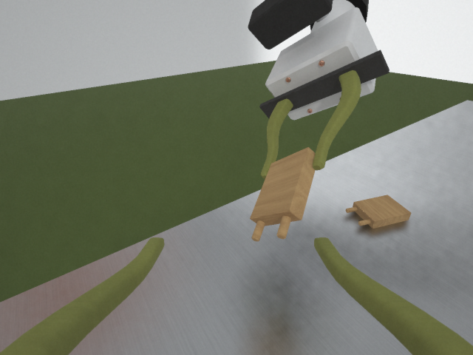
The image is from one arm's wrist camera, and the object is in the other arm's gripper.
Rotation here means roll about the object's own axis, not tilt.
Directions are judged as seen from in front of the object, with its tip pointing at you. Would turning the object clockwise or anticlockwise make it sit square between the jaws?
clockwise
